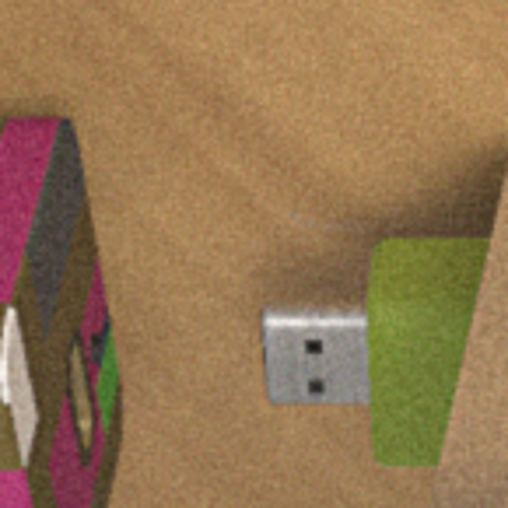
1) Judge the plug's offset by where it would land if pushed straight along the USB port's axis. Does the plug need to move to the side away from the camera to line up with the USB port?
Yes
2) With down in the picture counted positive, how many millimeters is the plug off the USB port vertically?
-3 mm
